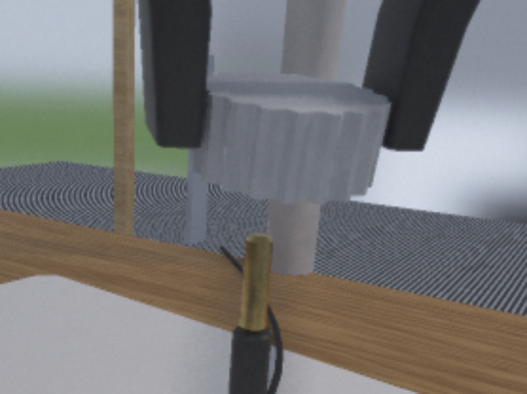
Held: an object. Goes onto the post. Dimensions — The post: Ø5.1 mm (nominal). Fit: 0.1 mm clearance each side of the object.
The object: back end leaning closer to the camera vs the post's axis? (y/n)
Yes
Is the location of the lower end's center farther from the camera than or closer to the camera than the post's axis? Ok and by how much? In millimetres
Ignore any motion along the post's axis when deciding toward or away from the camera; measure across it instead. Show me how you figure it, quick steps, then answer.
Lower end at (279, 171), post at (260, 234)
Gap along the axis ≈ 11.5 mm
Pushed straight on, it lands at (274, 234)
Its miss has a component of 0.7 px farther from the camera
Scale that way ≈ 1.21 px/mm
Offset = 0.7 / 1.21 = 0.6 mm
=> Farther, 0.6 mm
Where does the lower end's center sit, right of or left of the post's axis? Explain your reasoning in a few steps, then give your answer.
Lower end at (279, 171), post at (260, 234)
Gap along the axis ≈ 11.5 mm
Pushed straight on, it lands at (274, 234)
Its miss has a component of 13.9 px right
Scale that way ≈ 5.44 px/mm
Offset = 13.9 / 5.44 = 2.6 mm
=> Right
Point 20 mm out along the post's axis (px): (269, 120)
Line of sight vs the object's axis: 73 degrees
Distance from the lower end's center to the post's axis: 2.6 mm
